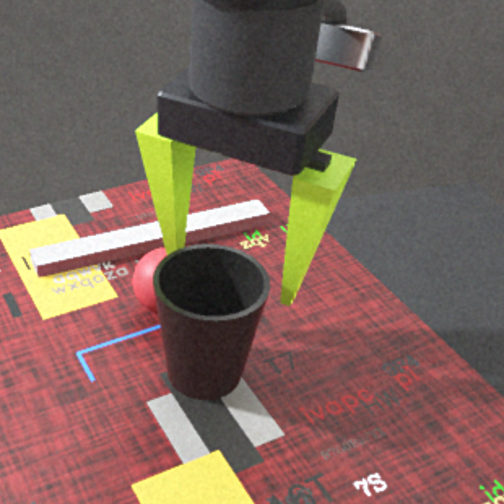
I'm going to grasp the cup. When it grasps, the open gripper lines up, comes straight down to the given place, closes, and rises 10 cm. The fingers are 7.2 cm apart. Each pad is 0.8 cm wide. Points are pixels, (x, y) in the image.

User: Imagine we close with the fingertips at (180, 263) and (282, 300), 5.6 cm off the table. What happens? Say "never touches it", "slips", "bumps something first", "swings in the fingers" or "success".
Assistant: slips
